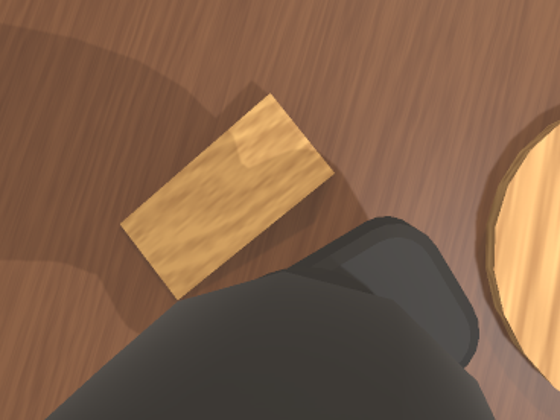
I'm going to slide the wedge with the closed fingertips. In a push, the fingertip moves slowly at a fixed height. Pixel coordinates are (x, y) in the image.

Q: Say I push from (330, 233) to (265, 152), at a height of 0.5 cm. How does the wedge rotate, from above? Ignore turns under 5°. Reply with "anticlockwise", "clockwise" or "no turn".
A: anticlockwise
